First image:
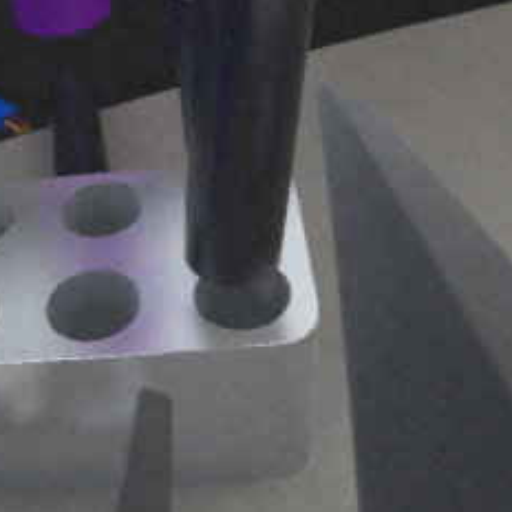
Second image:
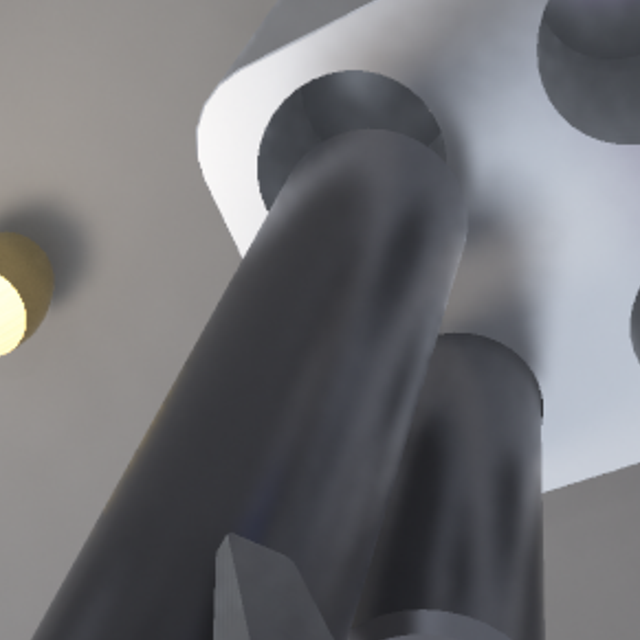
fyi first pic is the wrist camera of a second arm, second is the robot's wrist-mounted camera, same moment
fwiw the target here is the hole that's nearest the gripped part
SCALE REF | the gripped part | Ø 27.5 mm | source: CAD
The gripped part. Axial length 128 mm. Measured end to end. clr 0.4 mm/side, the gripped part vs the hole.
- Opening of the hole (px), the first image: (242, 292)
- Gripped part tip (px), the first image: (232, 259)
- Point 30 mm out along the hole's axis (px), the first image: (237, 213)
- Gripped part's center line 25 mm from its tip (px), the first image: (237, 187)
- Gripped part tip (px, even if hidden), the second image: (373, 218)
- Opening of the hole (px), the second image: (350, 170)
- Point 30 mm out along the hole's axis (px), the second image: (326, 240)
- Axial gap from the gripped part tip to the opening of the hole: 8.2 mm
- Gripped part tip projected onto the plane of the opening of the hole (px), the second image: (378, 199)
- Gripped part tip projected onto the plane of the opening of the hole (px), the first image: (233, 279)
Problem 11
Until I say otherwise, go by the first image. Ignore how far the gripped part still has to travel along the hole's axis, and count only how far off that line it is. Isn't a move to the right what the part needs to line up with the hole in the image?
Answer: Yes
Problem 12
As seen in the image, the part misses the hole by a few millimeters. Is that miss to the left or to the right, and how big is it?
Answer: To the left, 2.3 mm
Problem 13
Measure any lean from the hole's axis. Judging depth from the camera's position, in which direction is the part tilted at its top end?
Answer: Away from the camera's position
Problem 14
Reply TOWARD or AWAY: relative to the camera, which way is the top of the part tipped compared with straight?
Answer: AWAY
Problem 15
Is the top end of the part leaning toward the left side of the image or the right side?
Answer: Right side
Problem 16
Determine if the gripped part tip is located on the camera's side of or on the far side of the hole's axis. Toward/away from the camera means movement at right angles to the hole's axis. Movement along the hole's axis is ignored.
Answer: Far side
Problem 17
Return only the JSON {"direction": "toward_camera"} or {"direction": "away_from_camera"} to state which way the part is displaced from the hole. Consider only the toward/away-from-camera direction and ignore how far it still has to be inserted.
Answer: {"direction": "away_from_camera"}
